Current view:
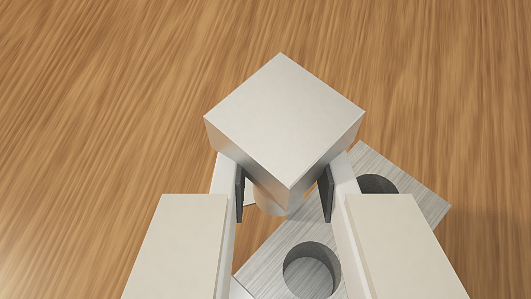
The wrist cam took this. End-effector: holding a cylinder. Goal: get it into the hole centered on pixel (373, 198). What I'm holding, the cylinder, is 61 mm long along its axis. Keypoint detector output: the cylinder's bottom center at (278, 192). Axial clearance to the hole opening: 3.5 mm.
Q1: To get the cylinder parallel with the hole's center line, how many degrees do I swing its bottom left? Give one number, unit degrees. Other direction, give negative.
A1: -2
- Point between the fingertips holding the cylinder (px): (280, 146)
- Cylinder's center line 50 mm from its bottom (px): (283, 132)
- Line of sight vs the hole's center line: 25°
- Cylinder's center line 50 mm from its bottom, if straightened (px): (277, 132)
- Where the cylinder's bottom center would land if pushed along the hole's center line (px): (278, 195)
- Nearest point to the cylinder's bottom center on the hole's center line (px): (374, 195)
